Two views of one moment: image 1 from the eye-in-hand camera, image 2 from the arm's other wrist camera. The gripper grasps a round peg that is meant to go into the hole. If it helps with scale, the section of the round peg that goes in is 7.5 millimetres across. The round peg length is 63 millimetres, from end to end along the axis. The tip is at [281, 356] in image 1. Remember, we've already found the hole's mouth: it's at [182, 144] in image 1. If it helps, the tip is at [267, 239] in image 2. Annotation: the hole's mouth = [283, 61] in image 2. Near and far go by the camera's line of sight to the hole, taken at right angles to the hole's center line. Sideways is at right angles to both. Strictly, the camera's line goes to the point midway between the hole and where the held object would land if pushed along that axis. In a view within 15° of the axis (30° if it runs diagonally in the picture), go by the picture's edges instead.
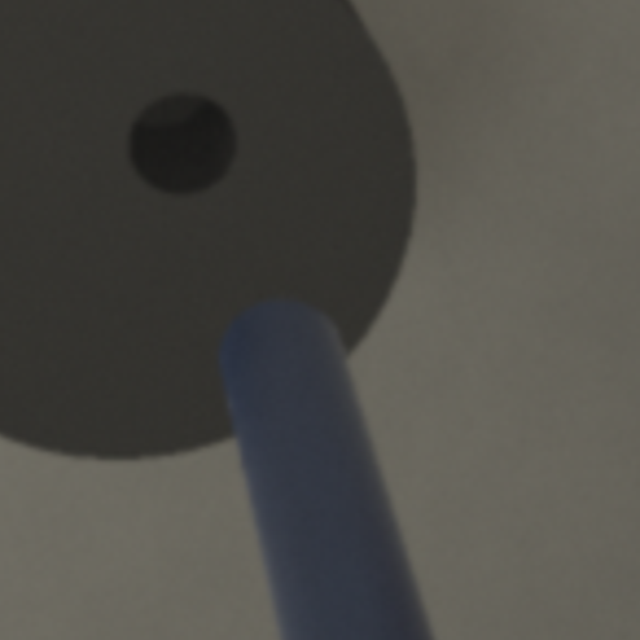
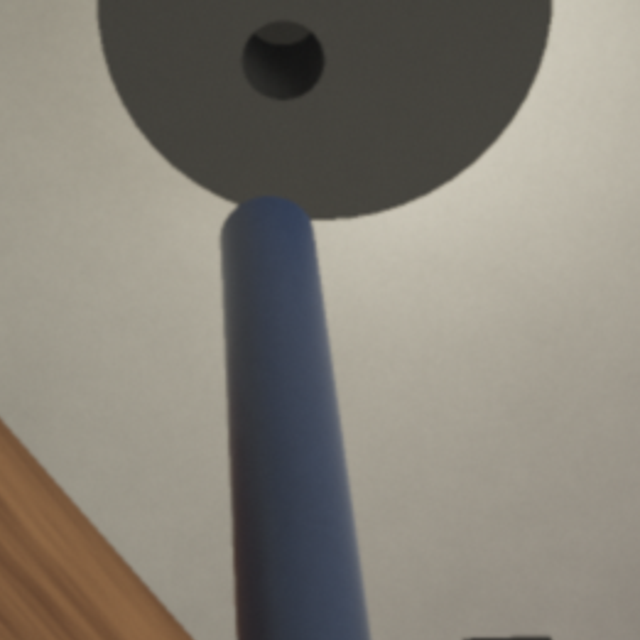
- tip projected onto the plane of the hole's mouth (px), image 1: [202, 144]
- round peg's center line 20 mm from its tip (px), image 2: [280, 386]
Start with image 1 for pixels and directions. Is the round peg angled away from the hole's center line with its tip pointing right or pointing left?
right
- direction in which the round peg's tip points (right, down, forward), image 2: [-0.05, -0.63, 0.77]
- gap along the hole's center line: 34 mm
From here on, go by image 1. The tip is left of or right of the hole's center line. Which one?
right
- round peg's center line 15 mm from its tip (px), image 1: [314, 481]
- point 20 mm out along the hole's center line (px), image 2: [284, 157]
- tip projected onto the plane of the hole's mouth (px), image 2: [268, 61]
